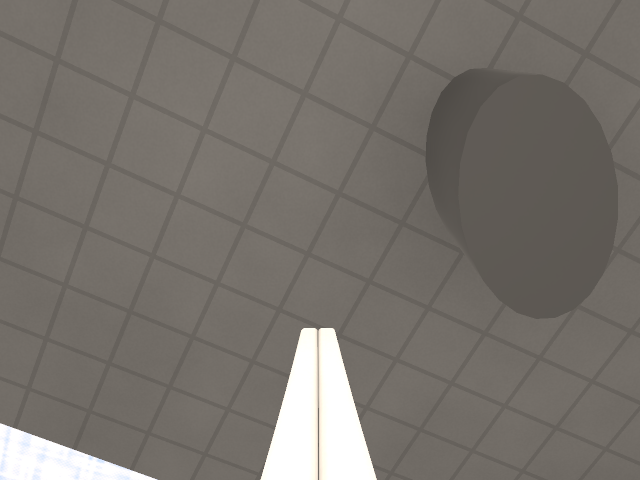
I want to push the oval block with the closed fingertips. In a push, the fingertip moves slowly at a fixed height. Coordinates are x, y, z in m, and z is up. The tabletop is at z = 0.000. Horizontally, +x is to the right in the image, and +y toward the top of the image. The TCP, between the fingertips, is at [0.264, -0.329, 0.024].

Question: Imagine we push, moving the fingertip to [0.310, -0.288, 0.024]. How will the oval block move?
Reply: It slides along with almost no turn.
